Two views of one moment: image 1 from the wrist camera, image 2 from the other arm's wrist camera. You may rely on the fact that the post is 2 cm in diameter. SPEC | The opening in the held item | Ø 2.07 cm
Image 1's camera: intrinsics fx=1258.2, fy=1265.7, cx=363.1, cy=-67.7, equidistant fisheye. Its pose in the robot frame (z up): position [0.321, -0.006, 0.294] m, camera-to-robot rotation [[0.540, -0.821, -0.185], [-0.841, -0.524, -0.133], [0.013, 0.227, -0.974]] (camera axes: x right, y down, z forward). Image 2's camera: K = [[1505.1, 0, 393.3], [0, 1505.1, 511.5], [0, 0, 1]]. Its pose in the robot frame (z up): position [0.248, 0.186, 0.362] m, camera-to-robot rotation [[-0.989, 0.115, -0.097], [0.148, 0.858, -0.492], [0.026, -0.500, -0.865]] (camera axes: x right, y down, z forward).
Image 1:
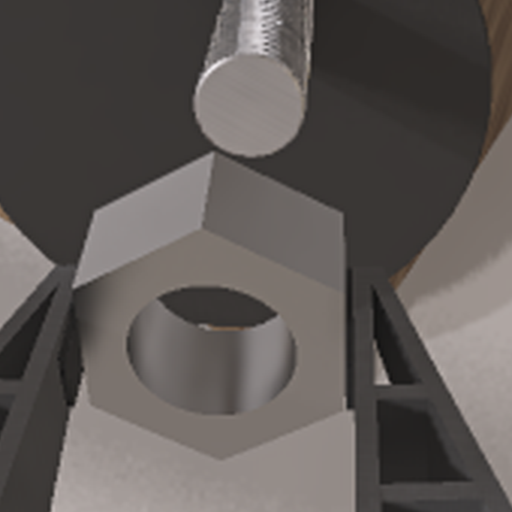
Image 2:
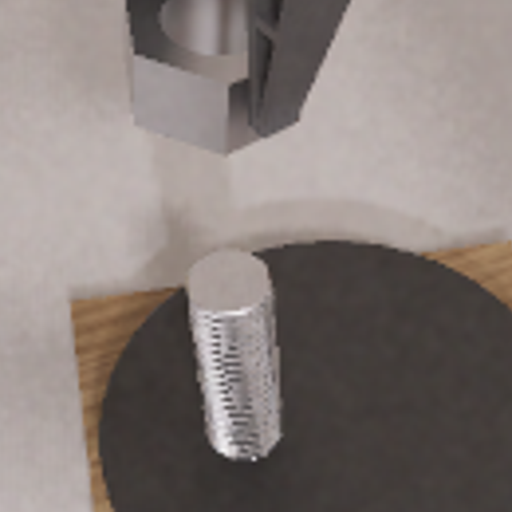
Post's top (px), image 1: [248, 107]
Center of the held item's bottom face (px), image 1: [222, 270]
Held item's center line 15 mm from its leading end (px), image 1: [212, 342]
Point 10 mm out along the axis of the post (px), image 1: [244, 129]
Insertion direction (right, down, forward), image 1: [-0.01, -0.23, 0.97]
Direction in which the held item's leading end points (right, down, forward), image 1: [-0.02, -0.36, 0.93]
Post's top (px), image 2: [228, 280]
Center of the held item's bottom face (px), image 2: [212, 93]
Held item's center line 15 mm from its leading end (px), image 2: [214, 29]
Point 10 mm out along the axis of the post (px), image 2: [225, 252]
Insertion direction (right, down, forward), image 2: [-0.03, 0.50, 0.87]
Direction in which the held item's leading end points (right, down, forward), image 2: [-0.13, 0.58, 0.81]
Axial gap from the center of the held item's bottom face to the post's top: 57 mm
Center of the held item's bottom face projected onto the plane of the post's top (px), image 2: [231, 276]
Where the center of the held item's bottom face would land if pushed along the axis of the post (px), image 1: [252, 113]
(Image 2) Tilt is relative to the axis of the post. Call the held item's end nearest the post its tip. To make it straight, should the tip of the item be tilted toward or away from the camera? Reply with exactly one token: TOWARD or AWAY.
AWAY
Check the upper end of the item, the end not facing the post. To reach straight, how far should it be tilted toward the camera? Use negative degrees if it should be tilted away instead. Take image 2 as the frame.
5°
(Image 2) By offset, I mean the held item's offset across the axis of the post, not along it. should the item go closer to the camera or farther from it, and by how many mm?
closer to the camera, 1 mm
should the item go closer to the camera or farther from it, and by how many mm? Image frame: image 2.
closer to the camera, 1 mm
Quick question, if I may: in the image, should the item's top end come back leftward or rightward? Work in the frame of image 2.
It should come back 7° leftward.
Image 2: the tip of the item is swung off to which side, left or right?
left
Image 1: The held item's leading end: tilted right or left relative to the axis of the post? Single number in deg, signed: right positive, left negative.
-2
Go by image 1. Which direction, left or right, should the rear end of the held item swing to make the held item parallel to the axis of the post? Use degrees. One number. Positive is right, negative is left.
-2
